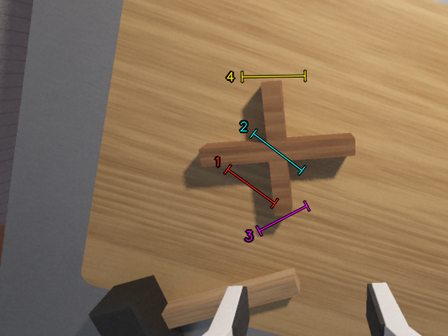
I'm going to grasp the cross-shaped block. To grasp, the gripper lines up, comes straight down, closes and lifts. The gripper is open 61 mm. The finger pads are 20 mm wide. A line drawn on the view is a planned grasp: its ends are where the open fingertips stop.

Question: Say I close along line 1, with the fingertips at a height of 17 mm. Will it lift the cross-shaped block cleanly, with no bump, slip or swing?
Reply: No.
